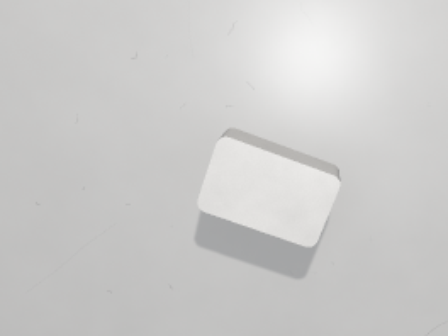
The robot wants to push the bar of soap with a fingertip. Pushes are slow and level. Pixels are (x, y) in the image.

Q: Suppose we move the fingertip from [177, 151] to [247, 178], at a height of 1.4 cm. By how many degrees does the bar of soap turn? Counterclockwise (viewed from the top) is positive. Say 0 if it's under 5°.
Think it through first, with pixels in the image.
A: In the image, it goes mostly right.
The center of mass is at [270, 187].
The push's line passes through the center of mass.
Pushing right, through the center of mass, slides it with almost no turn.
Answer: 0
